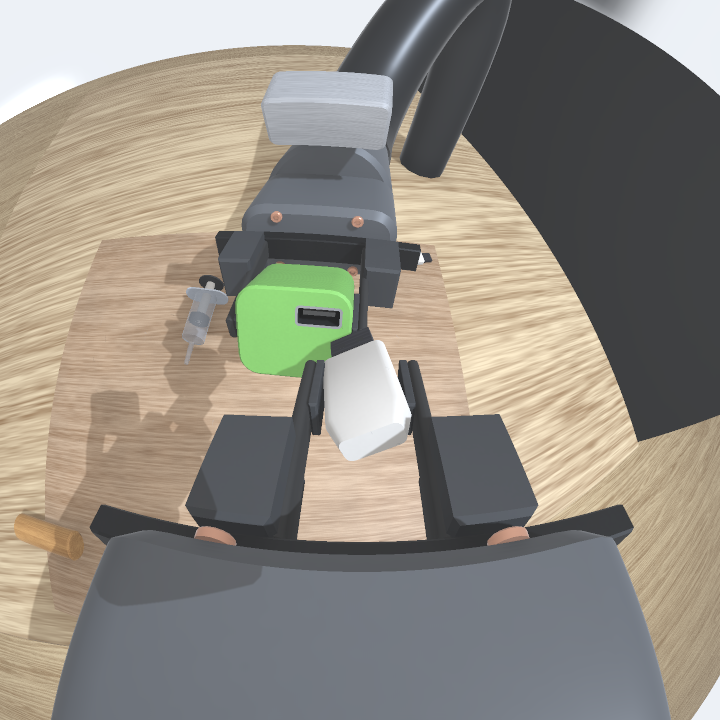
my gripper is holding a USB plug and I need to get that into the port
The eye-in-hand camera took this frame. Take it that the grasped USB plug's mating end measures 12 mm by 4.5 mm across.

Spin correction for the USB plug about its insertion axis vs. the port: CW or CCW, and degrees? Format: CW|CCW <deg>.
CW 27.2
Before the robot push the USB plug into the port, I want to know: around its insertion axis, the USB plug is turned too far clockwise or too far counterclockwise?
Too far counterclockwise
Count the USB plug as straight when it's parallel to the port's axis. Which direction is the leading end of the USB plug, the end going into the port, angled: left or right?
left
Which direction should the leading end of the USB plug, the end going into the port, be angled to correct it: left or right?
right
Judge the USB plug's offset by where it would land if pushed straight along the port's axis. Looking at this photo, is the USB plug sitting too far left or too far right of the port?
It's sitting too far right.
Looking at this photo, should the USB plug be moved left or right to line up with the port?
It should be moved left.
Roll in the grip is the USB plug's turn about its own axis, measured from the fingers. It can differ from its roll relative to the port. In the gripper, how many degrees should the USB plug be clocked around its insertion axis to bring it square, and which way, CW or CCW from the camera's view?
21.2° CW
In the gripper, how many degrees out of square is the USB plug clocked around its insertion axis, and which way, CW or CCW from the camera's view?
21.2° CCW
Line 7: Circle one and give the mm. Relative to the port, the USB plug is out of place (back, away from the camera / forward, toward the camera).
Back, away from the camera, 4.0 mm
